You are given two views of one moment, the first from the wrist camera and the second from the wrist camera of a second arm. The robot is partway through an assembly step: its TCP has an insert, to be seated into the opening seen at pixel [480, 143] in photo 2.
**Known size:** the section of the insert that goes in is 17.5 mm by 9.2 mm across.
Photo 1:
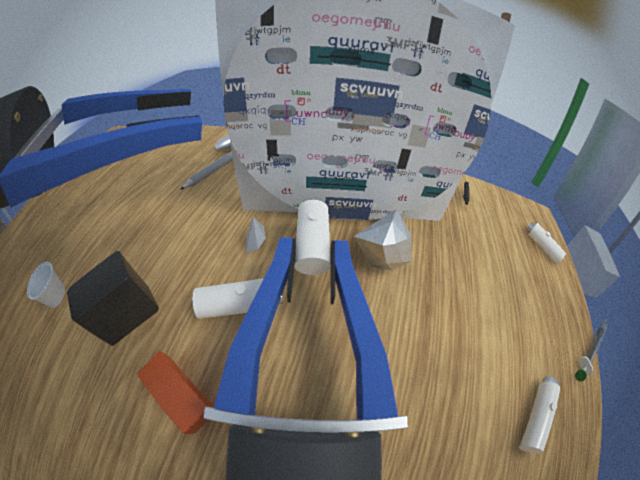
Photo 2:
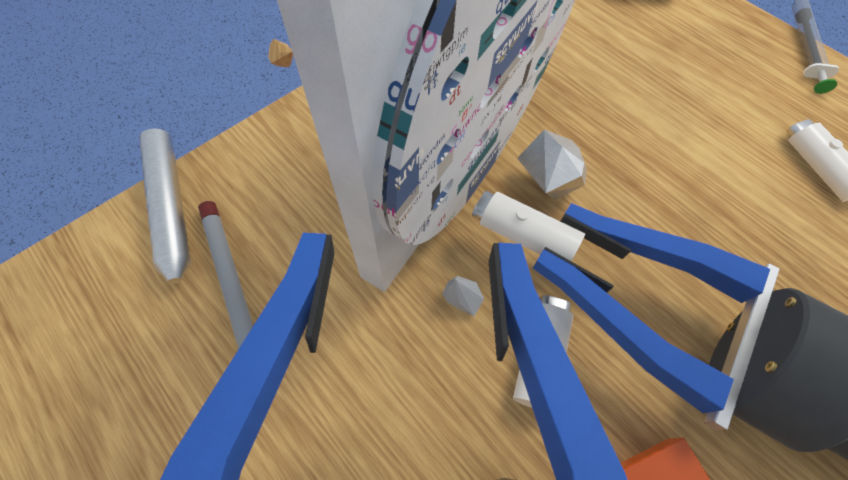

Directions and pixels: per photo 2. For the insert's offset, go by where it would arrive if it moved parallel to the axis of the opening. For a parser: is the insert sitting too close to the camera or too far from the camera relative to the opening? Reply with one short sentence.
It is too far from the camera.

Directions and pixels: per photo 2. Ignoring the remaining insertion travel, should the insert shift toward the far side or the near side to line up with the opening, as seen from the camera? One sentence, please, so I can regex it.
It should shift toward the near side.

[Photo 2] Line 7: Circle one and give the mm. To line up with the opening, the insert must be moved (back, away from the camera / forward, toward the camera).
Forward, toward the camera, 17.2 mm

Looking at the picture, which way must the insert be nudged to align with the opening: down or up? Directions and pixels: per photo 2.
Up

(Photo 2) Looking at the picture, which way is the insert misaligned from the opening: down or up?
Down

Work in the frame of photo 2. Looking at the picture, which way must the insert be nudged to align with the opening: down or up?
Up

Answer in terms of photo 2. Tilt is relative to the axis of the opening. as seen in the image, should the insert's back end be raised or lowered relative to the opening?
it should be lowered.

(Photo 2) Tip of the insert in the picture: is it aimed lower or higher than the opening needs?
lower

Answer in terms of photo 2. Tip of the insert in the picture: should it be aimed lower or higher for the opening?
higher
